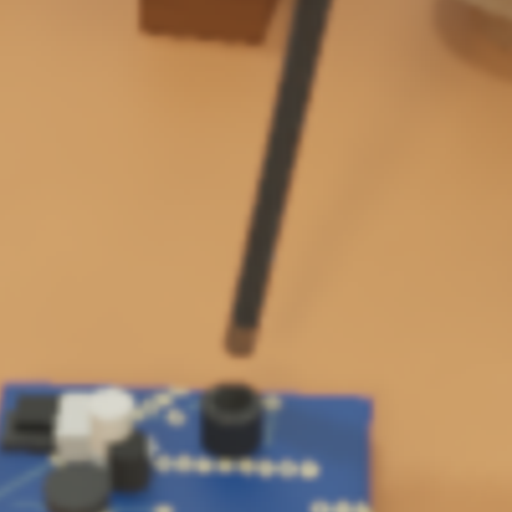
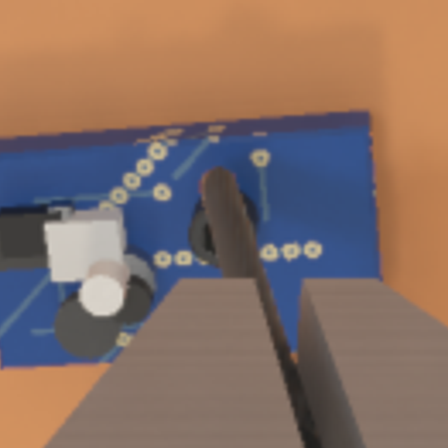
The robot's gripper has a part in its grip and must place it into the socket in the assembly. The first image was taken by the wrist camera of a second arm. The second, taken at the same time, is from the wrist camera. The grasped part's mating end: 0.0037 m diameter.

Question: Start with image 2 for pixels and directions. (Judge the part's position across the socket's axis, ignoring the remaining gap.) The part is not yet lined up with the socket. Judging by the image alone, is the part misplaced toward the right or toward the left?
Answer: Toward the left
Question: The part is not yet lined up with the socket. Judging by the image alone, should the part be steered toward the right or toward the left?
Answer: Toward the right
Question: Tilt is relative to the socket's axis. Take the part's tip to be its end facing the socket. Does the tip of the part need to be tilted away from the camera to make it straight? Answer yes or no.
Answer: no
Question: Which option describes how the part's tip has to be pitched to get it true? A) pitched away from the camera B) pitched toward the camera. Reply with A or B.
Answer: B
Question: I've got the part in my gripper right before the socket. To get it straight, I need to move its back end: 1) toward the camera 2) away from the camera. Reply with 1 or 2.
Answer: 2
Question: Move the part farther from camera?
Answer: Yes
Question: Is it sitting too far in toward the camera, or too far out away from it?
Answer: Too far in toward the camera
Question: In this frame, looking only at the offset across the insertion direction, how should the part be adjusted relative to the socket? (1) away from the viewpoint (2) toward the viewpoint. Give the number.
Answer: 1
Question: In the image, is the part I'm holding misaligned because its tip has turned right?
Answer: No
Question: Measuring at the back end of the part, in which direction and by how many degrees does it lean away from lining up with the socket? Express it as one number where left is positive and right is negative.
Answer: -7.7°
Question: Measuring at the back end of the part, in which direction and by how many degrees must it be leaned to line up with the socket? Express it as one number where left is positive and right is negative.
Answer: +7.7°
